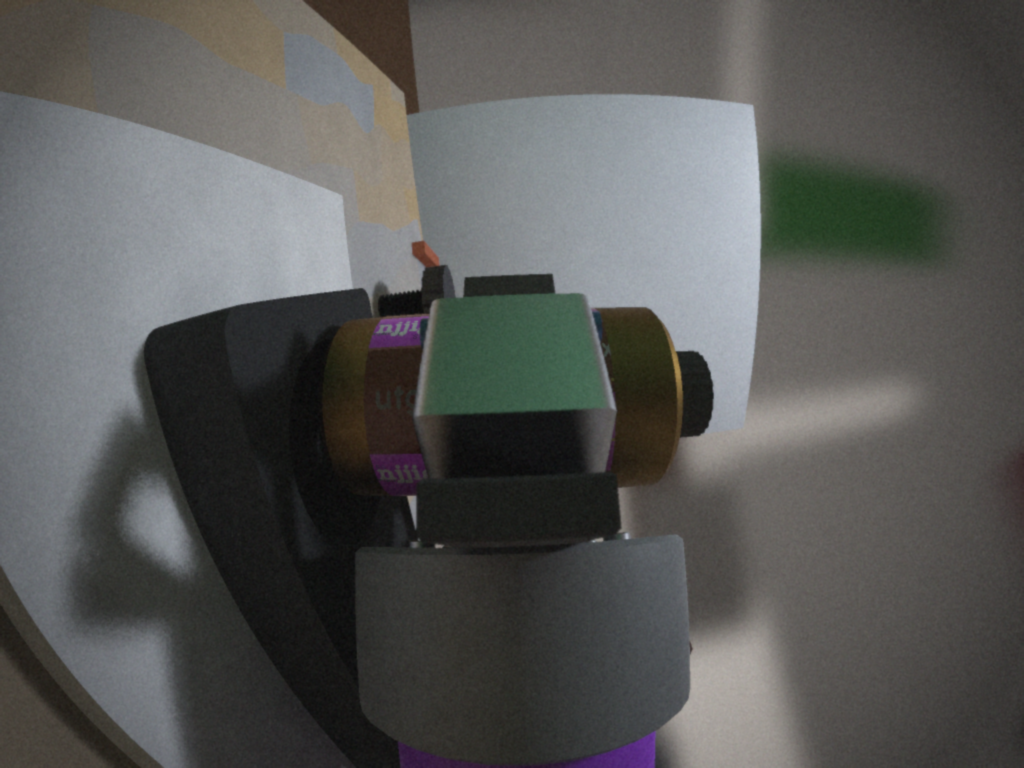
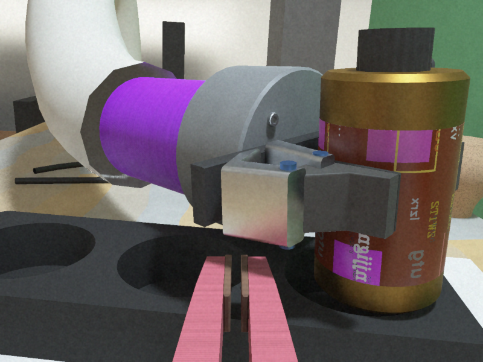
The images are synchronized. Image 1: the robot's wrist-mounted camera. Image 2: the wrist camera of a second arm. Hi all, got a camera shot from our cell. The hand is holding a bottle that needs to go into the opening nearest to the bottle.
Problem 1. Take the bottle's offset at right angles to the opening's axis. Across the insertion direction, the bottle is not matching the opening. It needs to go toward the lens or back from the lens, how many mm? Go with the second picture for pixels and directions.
Back from the lens, 3 mm.
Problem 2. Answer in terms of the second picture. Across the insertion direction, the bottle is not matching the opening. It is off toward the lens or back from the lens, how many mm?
Toward the lens, 3 mm.
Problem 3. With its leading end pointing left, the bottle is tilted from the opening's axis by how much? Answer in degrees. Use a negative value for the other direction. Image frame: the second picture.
-3.5
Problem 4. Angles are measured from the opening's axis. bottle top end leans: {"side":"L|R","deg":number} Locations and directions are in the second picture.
{"side":"L","deg":3.5}
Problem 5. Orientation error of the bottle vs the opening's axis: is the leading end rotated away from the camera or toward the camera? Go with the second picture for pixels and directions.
Away
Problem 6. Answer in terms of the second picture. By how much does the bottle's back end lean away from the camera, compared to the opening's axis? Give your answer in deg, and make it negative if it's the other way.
-2.4
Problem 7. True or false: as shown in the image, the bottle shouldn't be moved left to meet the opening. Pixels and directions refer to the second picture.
False
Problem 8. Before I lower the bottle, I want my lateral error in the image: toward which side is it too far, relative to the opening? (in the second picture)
The right.
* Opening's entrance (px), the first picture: [345, 441]
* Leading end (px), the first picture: [353, 407]
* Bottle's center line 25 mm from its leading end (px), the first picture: [450, 404]
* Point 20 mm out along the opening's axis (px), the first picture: [422, 436]
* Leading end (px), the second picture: [374, 281]
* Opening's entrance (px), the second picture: [352, 276]
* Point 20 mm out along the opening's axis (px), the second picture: [358, 227]
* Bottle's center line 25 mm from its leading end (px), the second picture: [380, 217]
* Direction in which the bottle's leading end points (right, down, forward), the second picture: [0.02, 0.95, 0.30]
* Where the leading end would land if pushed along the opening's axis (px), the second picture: [374, 285]
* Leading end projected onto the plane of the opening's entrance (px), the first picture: [347, 407]
